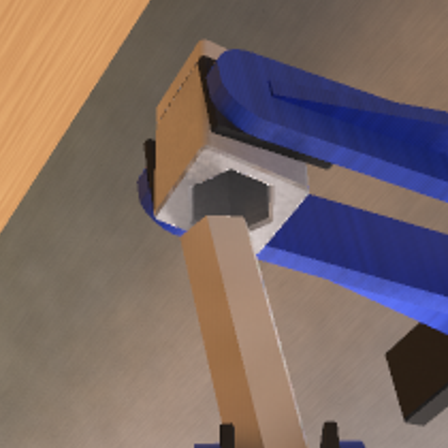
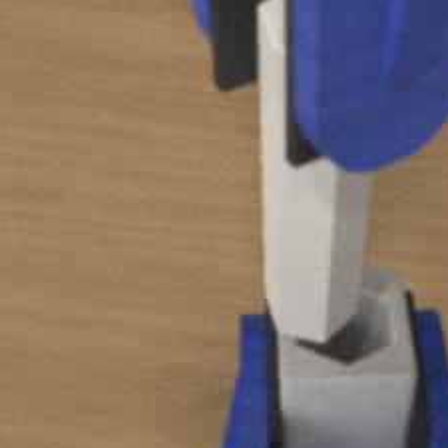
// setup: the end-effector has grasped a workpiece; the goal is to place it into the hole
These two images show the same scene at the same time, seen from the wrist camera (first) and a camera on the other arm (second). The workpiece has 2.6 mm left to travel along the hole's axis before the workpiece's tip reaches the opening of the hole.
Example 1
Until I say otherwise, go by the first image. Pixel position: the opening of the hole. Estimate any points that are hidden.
(231, 205)
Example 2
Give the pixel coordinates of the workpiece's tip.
(215, 236)
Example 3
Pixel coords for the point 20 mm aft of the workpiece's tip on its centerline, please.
(245, 355)
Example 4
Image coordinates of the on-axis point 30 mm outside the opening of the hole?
(238, 379)
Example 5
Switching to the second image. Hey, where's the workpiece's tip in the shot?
(310, 305)
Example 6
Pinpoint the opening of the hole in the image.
(344, 321)
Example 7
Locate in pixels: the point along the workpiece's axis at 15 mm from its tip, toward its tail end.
(313, 228)
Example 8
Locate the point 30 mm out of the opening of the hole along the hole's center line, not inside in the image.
(355, 111)
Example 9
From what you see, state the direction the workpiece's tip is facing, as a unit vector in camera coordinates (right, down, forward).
[0.00, 0.59, 0.81]
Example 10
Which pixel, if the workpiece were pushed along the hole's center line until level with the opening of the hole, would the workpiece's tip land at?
(309, 320)
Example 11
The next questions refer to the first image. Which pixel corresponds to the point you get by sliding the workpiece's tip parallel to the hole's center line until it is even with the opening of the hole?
(215, 222)
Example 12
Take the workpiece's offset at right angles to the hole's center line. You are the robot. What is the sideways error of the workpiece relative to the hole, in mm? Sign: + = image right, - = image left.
-2.2 mm
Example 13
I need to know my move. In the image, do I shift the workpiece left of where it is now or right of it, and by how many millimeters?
Right of it, 2.2 mm
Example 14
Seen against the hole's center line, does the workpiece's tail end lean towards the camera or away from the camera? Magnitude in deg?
6° away
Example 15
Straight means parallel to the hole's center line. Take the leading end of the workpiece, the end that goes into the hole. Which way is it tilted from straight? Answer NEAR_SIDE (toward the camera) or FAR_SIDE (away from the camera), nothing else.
NEAR_SIDE
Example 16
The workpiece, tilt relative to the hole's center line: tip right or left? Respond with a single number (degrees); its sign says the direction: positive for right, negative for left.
-10
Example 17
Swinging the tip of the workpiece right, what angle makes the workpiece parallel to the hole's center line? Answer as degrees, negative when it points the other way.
10
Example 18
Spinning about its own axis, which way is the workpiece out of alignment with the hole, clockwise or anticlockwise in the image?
It's out anticlockwise.
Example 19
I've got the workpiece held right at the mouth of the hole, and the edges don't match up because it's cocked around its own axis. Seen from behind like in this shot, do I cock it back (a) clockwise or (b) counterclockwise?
a
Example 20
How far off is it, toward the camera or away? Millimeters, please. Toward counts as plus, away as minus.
-3.3 mm
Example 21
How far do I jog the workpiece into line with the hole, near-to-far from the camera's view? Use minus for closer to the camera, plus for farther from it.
-3.3 mm
